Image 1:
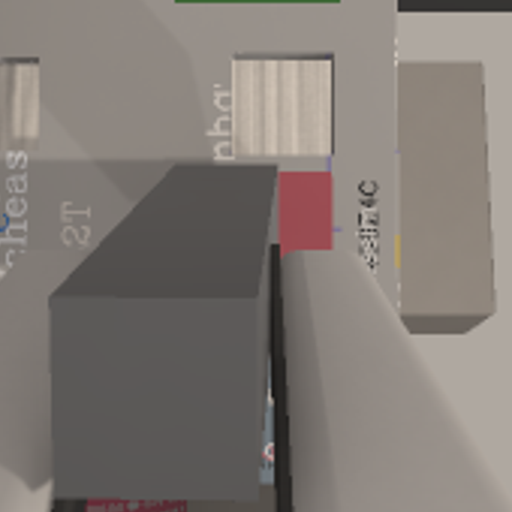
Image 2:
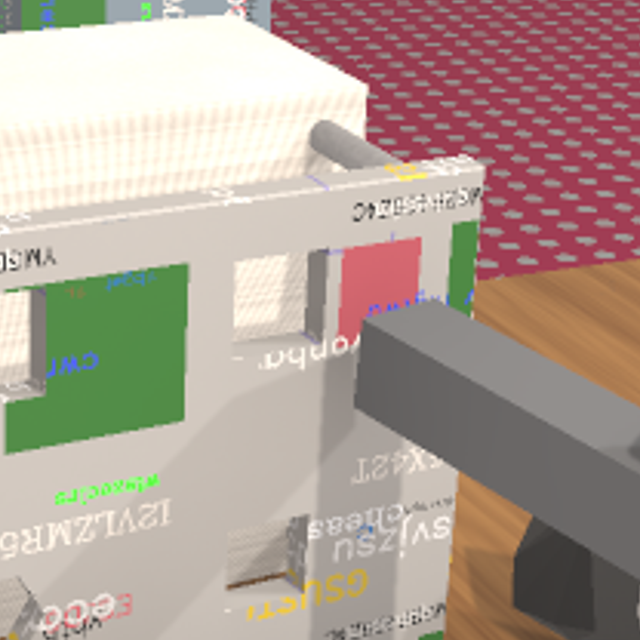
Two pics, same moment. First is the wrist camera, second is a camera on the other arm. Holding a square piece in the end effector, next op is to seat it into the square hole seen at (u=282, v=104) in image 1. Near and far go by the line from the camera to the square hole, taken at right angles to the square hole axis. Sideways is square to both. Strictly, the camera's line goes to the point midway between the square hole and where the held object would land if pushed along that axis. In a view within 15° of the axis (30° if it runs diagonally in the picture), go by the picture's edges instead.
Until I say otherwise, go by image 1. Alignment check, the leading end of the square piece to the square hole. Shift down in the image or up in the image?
Up
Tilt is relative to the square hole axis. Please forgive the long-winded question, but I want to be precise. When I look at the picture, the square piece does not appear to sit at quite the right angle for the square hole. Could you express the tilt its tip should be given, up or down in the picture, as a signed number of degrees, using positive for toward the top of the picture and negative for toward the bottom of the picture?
-11°
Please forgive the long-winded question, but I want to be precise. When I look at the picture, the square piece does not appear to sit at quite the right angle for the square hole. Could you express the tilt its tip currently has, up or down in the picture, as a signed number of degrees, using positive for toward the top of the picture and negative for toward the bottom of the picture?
+11°
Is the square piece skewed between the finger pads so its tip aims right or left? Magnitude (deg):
3° right
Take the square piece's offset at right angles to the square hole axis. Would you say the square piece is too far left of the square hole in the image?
Yes
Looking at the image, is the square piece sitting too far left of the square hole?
Yes
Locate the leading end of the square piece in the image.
(227, 214)
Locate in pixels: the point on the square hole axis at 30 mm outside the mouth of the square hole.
(292, 67)
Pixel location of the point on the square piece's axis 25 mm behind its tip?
(214, 248)
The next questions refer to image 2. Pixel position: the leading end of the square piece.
(394, 352)
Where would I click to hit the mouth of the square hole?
(280, 303)
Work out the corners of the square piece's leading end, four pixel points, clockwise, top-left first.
(362, 318), (434, 298), (424, 384), (353, 407)
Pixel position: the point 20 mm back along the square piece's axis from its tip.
(499, 411)
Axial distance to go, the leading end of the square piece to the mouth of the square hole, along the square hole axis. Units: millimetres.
5 mm
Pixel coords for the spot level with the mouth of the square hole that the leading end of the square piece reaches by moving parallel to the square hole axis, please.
(373, 337)
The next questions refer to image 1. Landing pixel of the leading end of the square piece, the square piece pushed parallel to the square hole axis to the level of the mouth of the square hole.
(228, 215)
